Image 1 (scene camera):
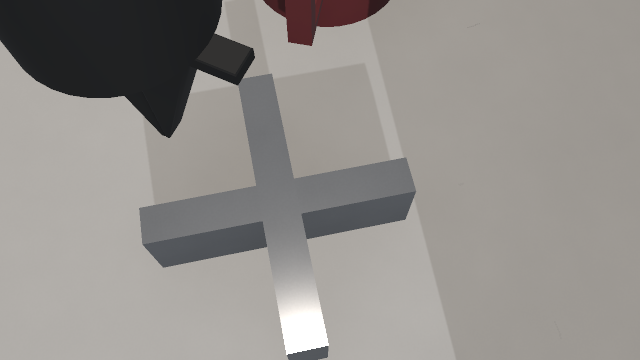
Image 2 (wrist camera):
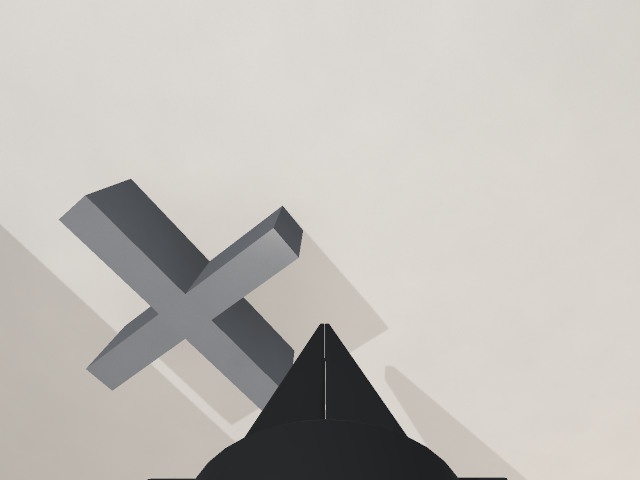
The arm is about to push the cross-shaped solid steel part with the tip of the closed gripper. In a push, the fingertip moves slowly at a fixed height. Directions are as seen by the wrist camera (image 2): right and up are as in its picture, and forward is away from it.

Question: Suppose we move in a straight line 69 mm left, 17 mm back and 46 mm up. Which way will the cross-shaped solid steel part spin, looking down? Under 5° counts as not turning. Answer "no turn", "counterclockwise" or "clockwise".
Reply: counterclockwise

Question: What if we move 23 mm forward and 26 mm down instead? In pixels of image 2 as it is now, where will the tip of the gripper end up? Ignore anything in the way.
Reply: (324, 371)

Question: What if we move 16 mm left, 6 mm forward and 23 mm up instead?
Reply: (291, 281)

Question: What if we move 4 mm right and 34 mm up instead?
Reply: (333, 259)

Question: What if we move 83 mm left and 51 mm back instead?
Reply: (63, 374)
